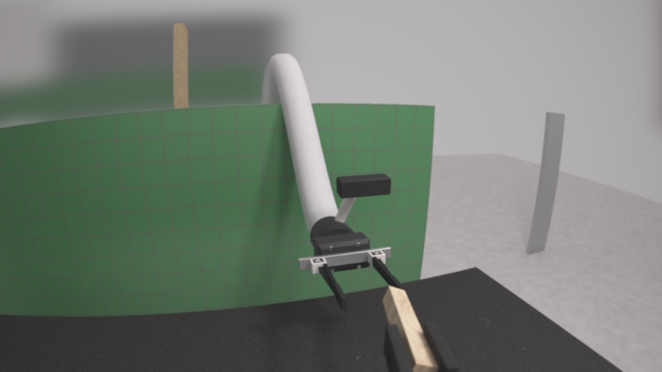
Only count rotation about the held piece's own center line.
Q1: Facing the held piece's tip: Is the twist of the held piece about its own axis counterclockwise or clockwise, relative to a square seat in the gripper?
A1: counterclockwise
